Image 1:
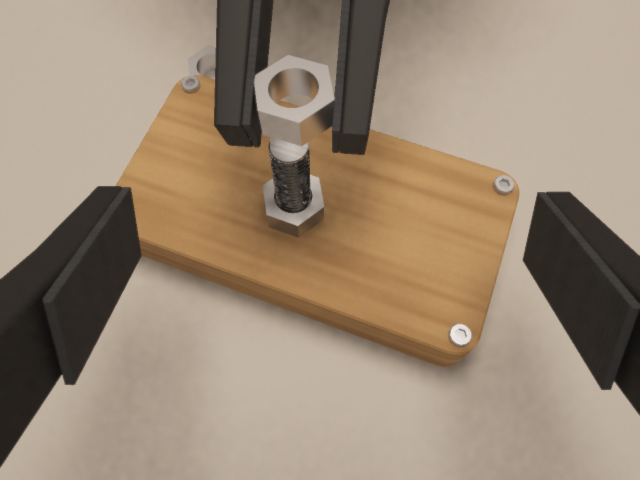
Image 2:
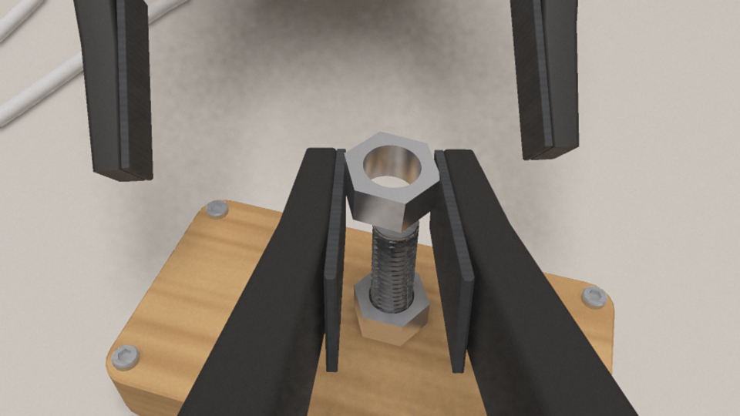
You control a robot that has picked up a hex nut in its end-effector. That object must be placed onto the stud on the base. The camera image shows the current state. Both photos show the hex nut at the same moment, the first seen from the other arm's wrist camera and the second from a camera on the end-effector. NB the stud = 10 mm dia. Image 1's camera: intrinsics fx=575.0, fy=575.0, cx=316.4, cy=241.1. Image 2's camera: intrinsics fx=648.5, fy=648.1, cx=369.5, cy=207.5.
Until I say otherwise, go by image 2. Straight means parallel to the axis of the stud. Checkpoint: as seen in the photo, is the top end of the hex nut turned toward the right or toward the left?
right
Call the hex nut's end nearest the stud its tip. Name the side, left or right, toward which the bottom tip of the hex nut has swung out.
left
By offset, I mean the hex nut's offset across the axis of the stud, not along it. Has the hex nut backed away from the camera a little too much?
No
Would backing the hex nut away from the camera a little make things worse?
No
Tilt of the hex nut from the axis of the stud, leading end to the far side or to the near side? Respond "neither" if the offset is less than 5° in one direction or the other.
neither
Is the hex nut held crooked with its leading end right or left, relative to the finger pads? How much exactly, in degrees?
3° left
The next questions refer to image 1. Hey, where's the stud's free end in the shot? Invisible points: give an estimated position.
[288, 145]
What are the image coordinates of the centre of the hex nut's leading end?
[296, 113]
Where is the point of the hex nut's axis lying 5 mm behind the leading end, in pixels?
[294, 98]
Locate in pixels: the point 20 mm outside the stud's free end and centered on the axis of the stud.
[284, 91]
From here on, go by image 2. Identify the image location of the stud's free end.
[396, 220]
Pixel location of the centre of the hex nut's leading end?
[388, 196]
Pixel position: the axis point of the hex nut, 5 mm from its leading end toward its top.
[390, 178]
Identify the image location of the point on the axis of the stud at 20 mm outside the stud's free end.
[400, 148]
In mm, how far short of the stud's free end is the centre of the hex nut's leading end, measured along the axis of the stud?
9.6 mm
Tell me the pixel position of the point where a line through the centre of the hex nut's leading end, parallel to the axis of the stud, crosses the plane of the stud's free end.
[386, 229]
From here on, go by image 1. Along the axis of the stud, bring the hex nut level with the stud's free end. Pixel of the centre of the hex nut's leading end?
[297, 137]
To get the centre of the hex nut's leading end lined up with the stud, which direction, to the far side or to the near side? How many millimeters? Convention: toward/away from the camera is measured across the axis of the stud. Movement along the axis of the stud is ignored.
1.9 mm to the near side
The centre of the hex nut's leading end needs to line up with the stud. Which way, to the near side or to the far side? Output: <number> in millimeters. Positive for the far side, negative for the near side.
-1.9
